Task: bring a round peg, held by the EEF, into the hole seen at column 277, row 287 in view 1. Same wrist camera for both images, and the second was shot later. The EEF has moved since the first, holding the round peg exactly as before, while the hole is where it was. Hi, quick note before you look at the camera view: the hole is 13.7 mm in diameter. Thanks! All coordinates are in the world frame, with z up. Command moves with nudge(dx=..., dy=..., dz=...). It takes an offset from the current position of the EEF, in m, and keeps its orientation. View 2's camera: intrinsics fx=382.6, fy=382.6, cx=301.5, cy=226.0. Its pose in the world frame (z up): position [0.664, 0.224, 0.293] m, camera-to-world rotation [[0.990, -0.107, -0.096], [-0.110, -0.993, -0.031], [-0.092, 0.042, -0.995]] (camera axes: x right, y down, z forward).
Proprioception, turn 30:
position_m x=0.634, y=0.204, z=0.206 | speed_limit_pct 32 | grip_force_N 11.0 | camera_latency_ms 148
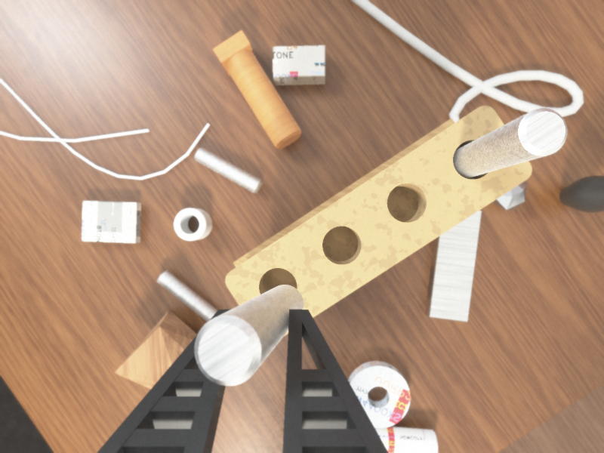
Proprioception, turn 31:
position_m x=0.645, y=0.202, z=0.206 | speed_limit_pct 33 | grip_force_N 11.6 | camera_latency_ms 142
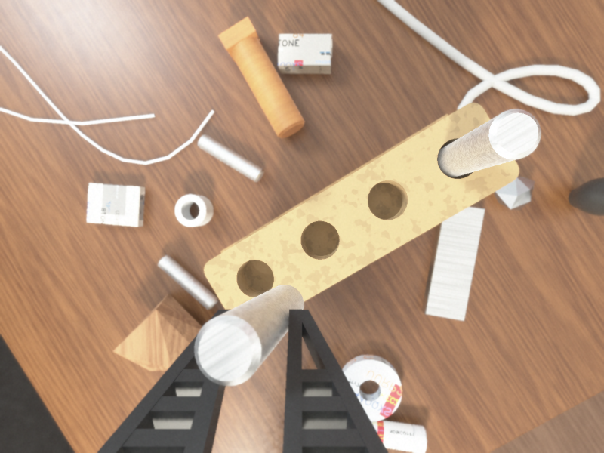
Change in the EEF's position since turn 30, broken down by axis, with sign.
x=0.011, y=-0.002, z=0.000

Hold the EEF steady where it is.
nudge(dx=0.000, dy=0.000, dz=0.000)
